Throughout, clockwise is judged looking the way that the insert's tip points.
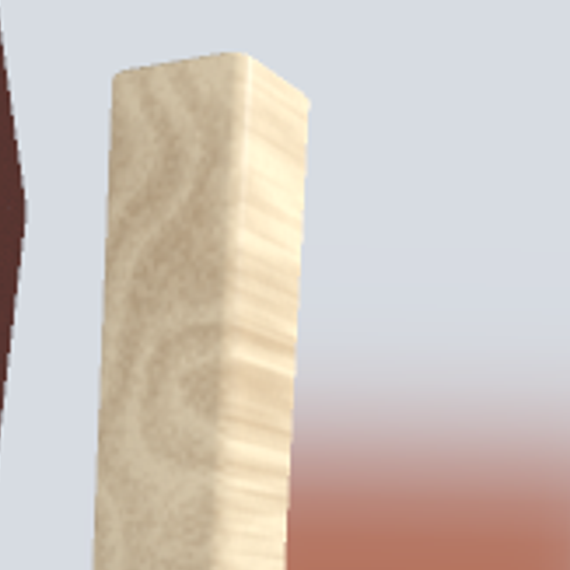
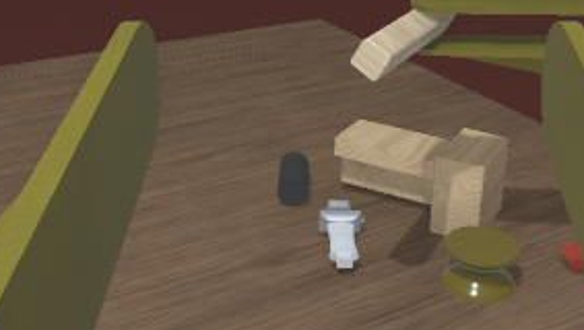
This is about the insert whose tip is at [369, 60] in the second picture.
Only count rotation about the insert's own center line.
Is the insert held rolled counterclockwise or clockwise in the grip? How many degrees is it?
counterclockwise, 31 deg

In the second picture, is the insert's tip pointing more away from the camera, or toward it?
toward
